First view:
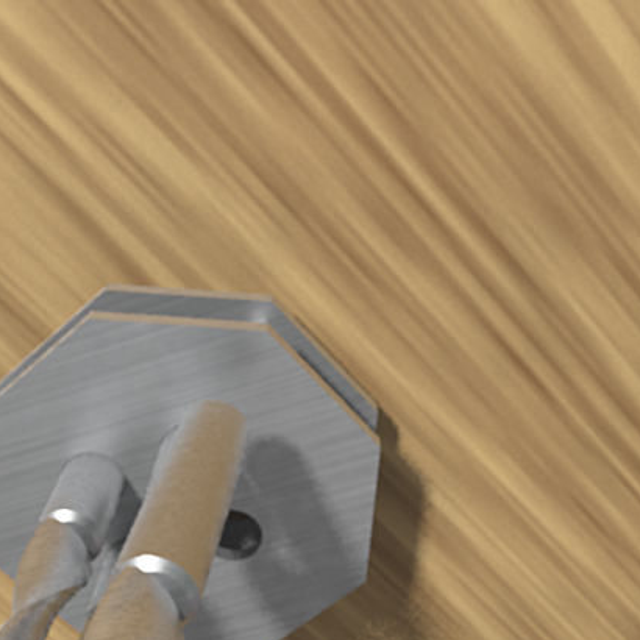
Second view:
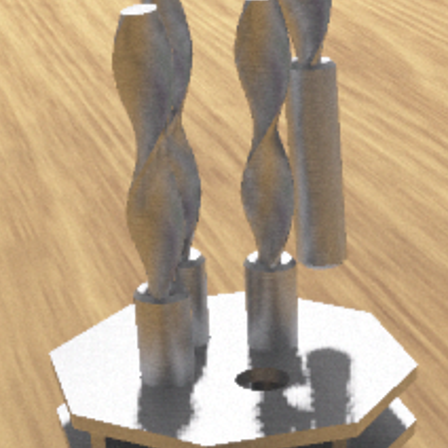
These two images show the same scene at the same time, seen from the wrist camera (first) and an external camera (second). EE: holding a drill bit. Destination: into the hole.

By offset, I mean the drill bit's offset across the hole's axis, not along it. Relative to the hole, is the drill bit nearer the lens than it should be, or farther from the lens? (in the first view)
Nearer
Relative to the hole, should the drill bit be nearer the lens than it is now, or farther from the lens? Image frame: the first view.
Farther
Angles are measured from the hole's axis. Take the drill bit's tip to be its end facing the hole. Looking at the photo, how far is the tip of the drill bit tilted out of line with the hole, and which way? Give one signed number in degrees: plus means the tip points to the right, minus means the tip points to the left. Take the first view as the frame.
4°
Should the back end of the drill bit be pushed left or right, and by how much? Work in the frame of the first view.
Right, 4°
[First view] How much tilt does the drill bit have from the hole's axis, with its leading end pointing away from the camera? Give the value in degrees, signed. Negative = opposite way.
0
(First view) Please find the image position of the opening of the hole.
[231, 535]
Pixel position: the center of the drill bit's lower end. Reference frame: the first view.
[216, 428]
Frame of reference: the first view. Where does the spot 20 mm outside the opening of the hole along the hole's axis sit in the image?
[221, 598]
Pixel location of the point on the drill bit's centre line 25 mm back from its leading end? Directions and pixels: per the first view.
[187, 506]
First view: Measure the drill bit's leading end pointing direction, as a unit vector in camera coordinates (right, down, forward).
[0.06, -0.43, 0.90]
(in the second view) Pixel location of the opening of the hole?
[262, 379]
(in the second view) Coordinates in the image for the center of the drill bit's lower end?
[322, 262]
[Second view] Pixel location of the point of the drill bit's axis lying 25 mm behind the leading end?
[315, 160]
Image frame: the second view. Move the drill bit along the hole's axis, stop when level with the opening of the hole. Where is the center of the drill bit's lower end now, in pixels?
[323, 324]
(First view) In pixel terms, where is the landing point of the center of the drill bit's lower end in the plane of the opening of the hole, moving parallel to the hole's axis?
[226, 386]
